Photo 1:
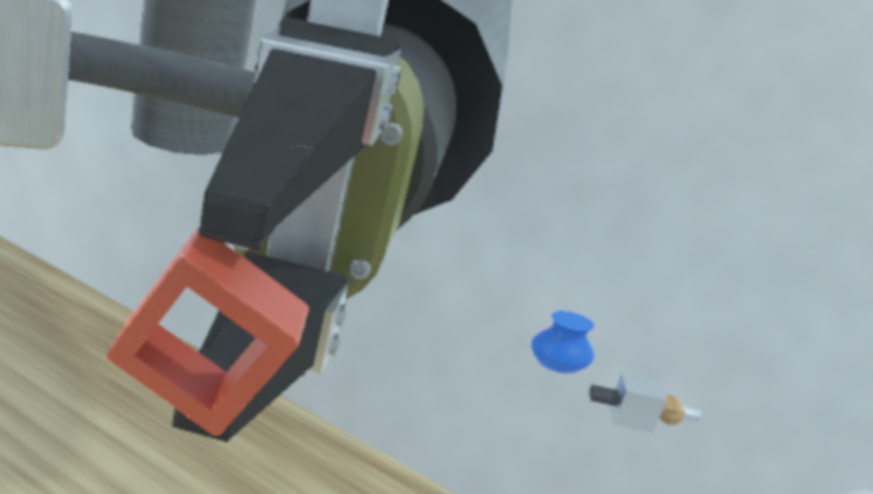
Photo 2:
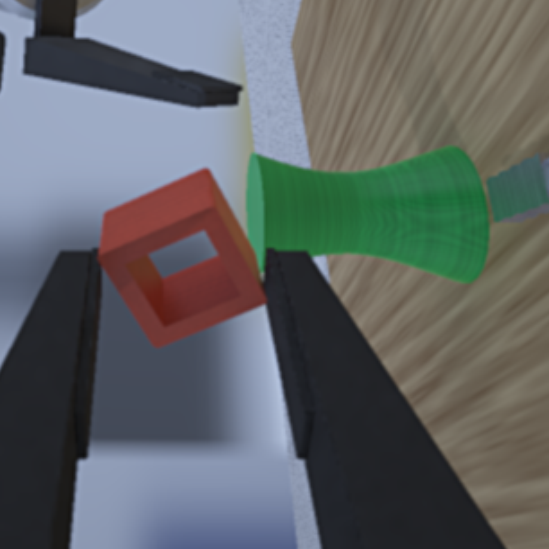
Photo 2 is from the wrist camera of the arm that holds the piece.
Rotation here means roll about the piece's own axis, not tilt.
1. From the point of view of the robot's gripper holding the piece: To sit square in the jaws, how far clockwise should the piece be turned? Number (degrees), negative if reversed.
27
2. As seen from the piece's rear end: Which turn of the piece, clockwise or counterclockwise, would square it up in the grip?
Clockwise
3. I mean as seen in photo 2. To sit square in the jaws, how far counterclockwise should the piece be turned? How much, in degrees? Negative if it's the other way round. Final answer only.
-27
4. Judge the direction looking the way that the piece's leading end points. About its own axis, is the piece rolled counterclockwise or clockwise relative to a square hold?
Counterclockwise
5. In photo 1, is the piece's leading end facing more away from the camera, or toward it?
Toward
